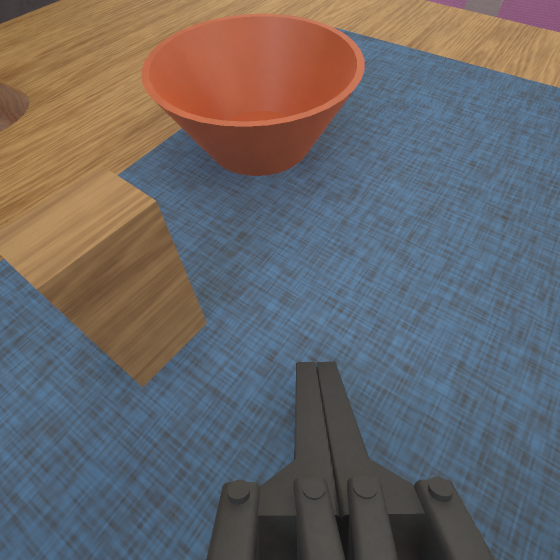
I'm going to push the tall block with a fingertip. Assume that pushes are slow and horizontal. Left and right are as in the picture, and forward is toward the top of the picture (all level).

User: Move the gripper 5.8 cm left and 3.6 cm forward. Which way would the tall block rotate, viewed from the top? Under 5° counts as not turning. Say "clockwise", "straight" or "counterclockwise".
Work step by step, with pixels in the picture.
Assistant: The push goes from (315, 383) to (166, 296).
In the picture, it goes mostly left.
The center of mass is at (125, 292). Projected to the push's height, it's at (151, 328).
The push's line passes above the center of mass.
Pushing left, above the center of mass, turns it counterclockwise.
Answer: counterclockwise

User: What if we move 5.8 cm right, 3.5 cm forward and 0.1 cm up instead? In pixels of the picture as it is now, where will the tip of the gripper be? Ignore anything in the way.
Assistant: (459, 294)

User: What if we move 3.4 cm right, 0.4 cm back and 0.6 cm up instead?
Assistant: (423, 389)

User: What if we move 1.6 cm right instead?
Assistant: (362, 382)

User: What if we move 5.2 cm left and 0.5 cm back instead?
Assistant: (163, 399)

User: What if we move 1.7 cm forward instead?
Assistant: (313, 336)

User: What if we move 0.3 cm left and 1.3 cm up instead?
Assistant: (310, 370)

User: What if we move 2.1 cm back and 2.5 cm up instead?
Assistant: (326, 431)
